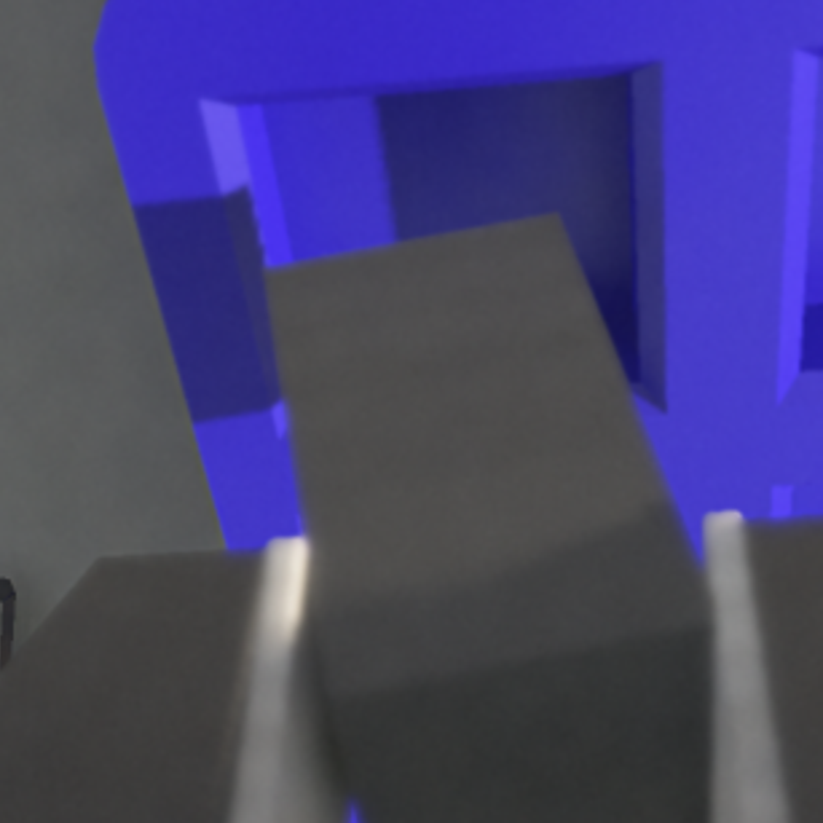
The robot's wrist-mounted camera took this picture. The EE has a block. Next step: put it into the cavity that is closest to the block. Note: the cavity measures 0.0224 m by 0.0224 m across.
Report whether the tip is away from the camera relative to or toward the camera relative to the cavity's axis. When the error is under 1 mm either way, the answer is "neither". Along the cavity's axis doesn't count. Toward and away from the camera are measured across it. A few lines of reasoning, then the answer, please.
Tip at [427, 356], cavity at [451, 269]
Gap along the axis ≈ 8.9 mm
Pushed straight in, it lands at [431, 263]
Its miss has a component of 5.3 px toward the camera
Scale that way ≈ 13.61 px/mm
Offset = 5.3 / 13.61 = 0.4 mm
Answer: neither
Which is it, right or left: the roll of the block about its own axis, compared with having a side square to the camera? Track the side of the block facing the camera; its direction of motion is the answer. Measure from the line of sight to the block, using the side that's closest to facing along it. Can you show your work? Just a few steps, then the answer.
Across its tip, its midline runs from [288, 382] to [565, 330]
Square to the camera, that would run from [291, 392] to [564, 320]
So it's rolled about 5° right
Answer: Right
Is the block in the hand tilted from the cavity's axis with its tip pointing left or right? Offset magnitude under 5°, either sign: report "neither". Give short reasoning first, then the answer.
Tip at [427, 356]
20 mm back along its center line: [495, 615]
If it were straight, that would be at [416, 624]
The difference has a component of 79.3 px right
At about 21.29 px/mm, that's 79.3 / 21.29 = 3.7 mm
Its back end leans asin(3.7 / 20) = 11° that way, so its tip points left
Answer: Left
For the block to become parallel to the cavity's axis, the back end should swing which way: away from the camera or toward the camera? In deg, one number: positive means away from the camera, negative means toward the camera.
1
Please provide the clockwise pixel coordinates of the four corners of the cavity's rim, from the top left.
[232, 121], [634, 87], [642, 398], [298, 421]
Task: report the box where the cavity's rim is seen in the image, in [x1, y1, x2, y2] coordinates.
[232, 87, 642, 421]
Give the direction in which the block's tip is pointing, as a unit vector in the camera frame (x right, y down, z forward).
[-0.17, -0.66, 0.73]
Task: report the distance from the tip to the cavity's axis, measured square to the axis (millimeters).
1.3 mm
